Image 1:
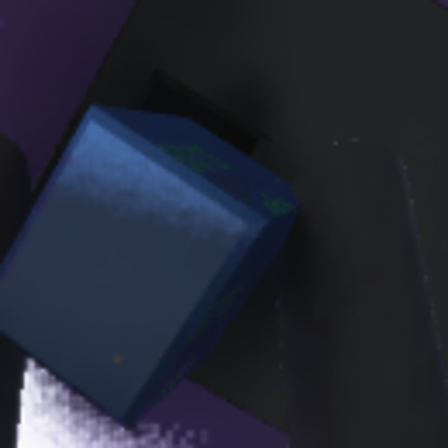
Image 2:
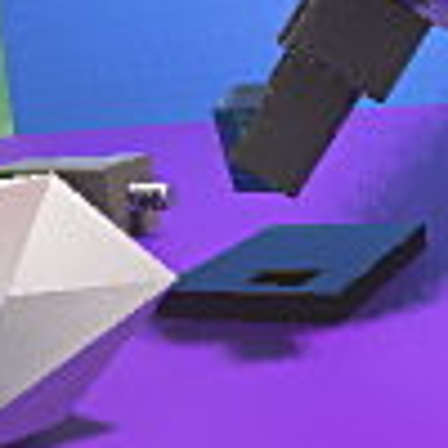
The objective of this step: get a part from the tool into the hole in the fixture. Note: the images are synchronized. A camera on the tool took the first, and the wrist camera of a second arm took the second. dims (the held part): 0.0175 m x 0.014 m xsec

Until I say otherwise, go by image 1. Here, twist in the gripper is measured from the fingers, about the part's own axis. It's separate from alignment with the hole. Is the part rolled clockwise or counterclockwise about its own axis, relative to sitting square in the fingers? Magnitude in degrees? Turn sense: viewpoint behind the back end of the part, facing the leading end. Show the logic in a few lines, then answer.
Across its leading end, its midline runs from [149, 200] to [255, 272]
Square in the fingers, that would run from [140, 232] to [266, 240]
So it's rolled about 30° clockwise
Answer: clockwise, 30 degrees
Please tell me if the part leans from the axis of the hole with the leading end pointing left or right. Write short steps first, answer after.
Leading end at [202, 236]
20 mm back along its center line: [138, 260]
If it were straight, that would be at [220, 302]
The difference has a component of 81.7 px left
At about 13.44 px/mm, that's 81.7 / 13.44 = 6.1 mm
Its back end leans asin(6.1 / 20) = 18° that way, so its leading end points right
Answer: right
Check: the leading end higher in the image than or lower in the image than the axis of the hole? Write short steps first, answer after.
Leading end at [202, 236], hole at [171, 174]
Gap along the axis ≈ 26.9 mm
Pushed straight in, it lands at [187, 183]
Its miss has a component of 8.9 px down in the image
Scale that way ≈ 7.94 px/mm
Offset = 8.9 / 7.94 = 1.1 mm
Answer: lower
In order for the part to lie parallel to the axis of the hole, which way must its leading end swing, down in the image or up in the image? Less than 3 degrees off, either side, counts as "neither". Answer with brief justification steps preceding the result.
Leading end at [202, 236]
20 mm back along its center line: [138, 260]
If it were straight, that would be at [220, 302]
The difference has a component of 36.9 px up in the image
At about 12.84 px/mm, that's 36.9 / 12.84 = 2.9 mm
Its back end leans asin(2.9 / 20) = 8° that way, so its leading end points down in the image
Answer: up
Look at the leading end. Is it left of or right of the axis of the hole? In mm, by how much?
right, 2.0 mm
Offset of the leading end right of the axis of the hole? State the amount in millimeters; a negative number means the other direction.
2.0
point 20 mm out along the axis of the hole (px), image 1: [178, 209]
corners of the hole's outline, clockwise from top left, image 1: [158, 79], [260, 141], [183, 264], [84, 207]
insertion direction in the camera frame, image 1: [0.01, -0.30, 0.95]
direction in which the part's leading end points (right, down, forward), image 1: [0.31, -0.14, 0.94]
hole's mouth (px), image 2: [280, 276]
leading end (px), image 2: [273, 181]
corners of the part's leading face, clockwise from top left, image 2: [255, 169], [307, 169], [291, 193], [238, 192]
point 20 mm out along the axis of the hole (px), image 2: [272, 207]
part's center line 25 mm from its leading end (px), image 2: [252, 100]
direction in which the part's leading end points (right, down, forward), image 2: [0.21, 0.88, 0.43]
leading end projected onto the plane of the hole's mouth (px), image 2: [284, 274]
